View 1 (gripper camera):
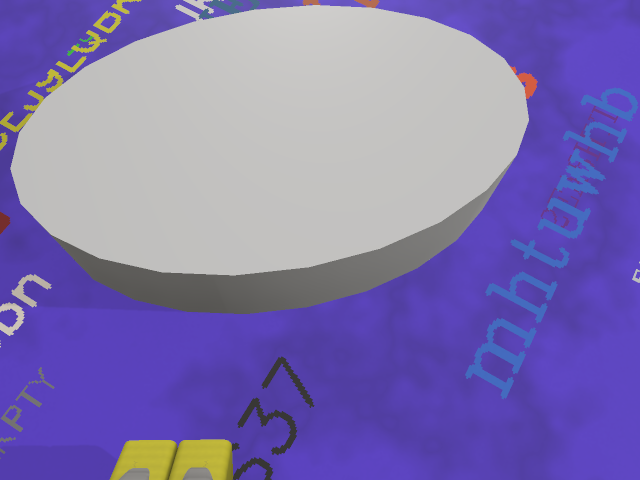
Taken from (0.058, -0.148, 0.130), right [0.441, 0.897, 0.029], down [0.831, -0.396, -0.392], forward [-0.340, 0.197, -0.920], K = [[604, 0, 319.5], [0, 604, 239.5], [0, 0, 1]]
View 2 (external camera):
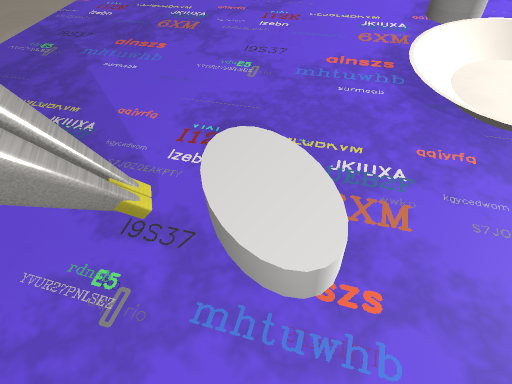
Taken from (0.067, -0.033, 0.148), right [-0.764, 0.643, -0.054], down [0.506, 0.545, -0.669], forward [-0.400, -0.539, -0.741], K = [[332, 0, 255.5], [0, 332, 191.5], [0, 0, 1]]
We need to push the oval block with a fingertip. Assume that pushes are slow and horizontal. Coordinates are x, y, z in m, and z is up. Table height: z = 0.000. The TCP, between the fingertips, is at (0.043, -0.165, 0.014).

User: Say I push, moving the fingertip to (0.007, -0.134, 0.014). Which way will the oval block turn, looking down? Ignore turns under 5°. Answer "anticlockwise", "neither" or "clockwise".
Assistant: neither

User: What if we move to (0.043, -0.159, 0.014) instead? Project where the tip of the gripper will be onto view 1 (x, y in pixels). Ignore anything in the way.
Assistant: (211, 444)

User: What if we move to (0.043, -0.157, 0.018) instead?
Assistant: (218, 437)
